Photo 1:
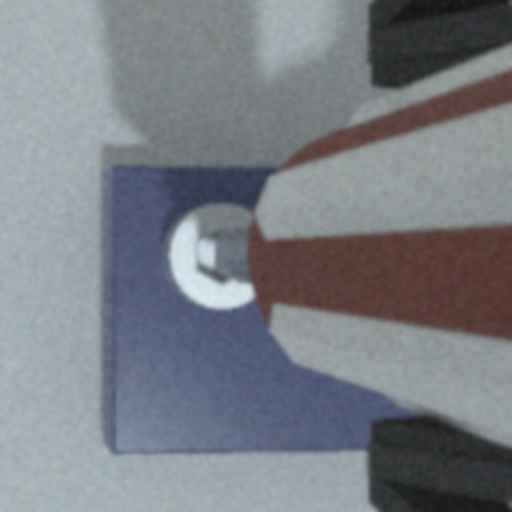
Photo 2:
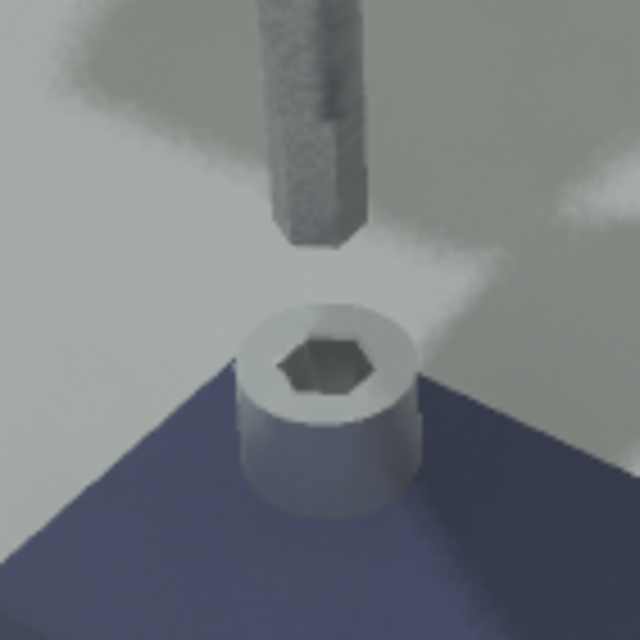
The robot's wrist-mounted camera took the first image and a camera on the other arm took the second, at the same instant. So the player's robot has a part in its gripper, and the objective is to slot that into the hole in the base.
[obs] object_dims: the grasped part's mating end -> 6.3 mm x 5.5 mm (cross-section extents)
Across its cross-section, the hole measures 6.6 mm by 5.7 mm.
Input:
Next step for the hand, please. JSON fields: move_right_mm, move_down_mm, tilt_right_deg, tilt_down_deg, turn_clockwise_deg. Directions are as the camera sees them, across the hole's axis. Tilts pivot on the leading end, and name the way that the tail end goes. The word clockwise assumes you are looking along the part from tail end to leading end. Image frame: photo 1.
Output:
{"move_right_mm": 0.0, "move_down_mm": 0.0, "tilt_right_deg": 0, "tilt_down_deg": 0, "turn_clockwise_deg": 0}
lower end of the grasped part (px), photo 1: (238, 255)
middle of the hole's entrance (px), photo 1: (222, 255)
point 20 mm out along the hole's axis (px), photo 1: (251, 254)
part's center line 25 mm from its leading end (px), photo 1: (281, 254)
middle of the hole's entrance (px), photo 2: (326, 362)
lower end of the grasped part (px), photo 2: (320, 224)
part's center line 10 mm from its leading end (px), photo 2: (313, 92)
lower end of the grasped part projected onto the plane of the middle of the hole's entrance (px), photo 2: (326, 362)
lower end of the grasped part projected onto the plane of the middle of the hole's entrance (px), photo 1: (222, 255)
